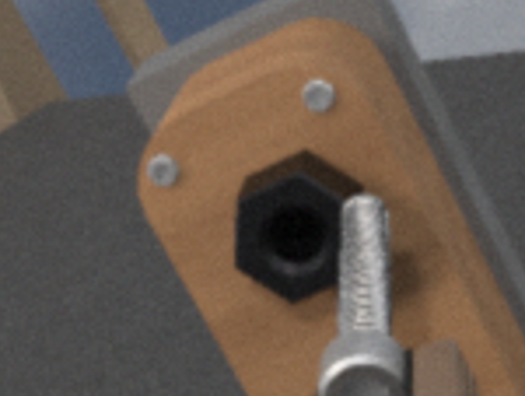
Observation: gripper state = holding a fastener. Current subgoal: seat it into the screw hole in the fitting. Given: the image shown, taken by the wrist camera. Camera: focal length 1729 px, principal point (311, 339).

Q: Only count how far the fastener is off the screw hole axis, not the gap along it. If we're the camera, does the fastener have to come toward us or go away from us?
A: away from us
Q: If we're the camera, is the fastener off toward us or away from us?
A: toward us
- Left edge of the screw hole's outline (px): (267, 233)
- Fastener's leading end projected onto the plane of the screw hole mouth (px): (370, 186)
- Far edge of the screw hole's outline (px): (289, 266)
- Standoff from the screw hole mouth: 11.5 mm
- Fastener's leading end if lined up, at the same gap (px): (287, 271)
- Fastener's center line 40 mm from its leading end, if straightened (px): (343, 343)
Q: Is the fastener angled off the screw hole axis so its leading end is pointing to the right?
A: No
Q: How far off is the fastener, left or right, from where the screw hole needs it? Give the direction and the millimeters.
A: 7.9 mm right
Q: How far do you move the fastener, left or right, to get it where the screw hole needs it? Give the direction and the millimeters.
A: 7.9 mm left
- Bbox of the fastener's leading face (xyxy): [342, 194, 388, 236]
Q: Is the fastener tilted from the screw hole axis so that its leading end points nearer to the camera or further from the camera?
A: Nearer
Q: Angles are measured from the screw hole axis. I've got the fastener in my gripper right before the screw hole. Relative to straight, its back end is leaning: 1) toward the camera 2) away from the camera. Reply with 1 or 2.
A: 2
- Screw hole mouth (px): (295, 240)
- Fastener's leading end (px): (365, 215)
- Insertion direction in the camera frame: [0.09, -0.39, 0.92]
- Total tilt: 7°
